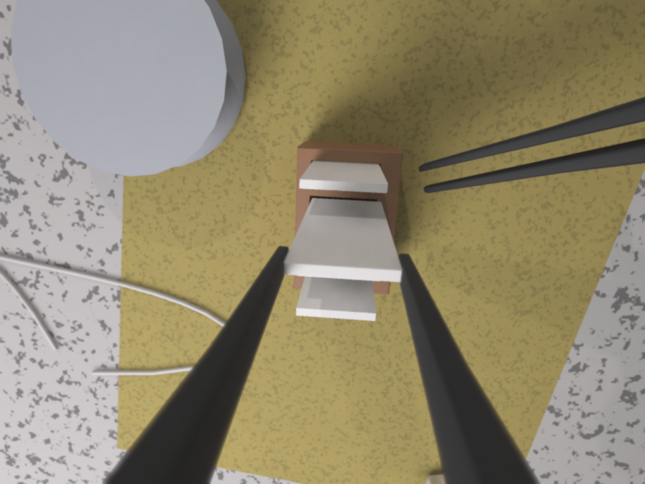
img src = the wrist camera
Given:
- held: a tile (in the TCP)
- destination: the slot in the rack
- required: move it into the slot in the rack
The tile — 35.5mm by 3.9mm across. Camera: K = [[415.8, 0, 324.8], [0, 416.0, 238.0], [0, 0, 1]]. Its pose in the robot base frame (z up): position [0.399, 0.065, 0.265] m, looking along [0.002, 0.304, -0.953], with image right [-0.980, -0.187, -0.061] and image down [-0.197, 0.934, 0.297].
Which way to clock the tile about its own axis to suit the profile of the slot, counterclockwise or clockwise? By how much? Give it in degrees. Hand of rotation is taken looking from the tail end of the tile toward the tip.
0°
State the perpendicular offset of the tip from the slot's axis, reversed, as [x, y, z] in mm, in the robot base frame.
[1.4, 2.4, 0.0]
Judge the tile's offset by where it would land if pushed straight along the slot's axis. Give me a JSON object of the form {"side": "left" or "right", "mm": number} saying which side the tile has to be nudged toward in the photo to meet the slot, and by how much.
{"side": "left", "mm": 1.8}
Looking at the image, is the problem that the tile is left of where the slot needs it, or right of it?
It's right of it.
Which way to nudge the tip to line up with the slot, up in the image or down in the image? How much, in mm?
Down, 2.1 mm
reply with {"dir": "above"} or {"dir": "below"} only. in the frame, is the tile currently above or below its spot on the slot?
{"dir": "above"}
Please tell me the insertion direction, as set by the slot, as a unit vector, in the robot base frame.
[0.00, 0.00, -1.00]
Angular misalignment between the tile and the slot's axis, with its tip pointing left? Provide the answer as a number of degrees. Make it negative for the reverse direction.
0
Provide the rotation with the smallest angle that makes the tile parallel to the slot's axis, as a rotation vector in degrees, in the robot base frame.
[0, 0, 0]
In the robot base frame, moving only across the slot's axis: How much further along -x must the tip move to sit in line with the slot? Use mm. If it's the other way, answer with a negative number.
-1.4
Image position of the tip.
[346, 203]
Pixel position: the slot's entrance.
[343, 202]
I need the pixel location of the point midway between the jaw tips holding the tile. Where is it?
[342, 258]
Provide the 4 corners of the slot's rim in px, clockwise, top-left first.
[310, 195], [377, 199], [376, 208], [309, 205]
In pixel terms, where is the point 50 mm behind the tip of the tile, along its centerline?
[344, 230]
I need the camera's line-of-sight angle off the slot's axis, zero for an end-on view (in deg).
12°
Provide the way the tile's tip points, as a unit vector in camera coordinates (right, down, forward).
[0.06, -0.30, 0.95]
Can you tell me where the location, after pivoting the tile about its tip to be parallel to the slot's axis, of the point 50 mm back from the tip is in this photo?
[344, 230]
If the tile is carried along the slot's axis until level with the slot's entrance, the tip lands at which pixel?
[346, 198]
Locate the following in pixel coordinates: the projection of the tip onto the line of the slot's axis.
[342, 207]
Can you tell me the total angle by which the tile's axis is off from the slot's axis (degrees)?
0°
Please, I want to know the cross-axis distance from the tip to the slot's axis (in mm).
2.7 mm
